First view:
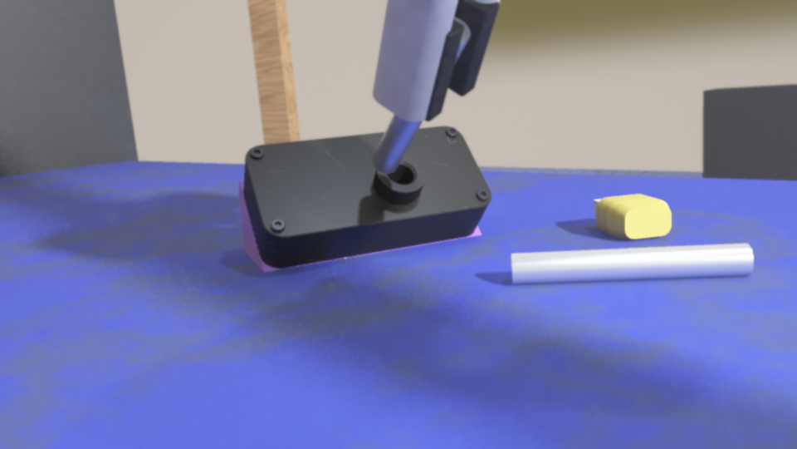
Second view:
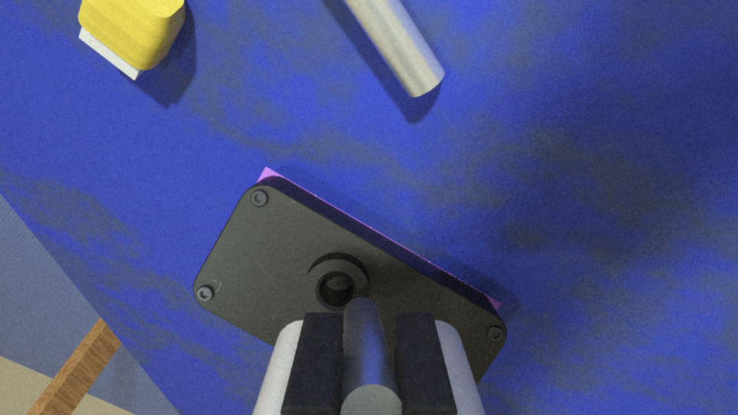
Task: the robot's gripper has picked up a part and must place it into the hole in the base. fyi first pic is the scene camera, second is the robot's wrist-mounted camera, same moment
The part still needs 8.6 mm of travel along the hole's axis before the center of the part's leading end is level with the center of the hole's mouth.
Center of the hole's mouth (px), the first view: (401, 172)
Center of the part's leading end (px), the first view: (384, 162)
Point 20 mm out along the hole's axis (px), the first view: (412, 140)
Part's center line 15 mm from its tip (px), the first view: (395, 141)
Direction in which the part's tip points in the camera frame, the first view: [-0.30, 0.47, 0.83]
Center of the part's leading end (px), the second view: (361, 314)
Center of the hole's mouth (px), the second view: (336, 291)
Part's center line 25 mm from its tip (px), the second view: (363, 335)
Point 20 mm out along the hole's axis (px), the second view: (332, 313)
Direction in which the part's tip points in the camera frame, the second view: [-0.04, -0.03, 1.00]
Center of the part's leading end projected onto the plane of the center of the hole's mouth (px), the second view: (361, 304)
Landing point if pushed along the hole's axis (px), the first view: (380, 175)

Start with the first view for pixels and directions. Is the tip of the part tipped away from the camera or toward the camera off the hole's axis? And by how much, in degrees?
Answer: 6° away

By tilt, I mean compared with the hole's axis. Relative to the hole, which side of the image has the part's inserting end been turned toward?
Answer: Left

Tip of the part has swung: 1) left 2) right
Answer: 1

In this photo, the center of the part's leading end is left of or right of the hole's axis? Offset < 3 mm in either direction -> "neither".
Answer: Left

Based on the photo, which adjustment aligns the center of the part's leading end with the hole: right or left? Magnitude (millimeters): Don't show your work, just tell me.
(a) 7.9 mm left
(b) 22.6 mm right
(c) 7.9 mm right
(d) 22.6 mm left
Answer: c

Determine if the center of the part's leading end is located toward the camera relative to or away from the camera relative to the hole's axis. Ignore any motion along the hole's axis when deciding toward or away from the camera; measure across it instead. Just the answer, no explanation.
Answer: Toward

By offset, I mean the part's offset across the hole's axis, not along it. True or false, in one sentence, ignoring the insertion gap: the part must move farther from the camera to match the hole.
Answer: True, it must move farther from the camera.

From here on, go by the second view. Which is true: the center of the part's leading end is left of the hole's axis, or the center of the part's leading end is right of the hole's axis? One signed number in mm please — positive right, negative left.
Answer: 8.7
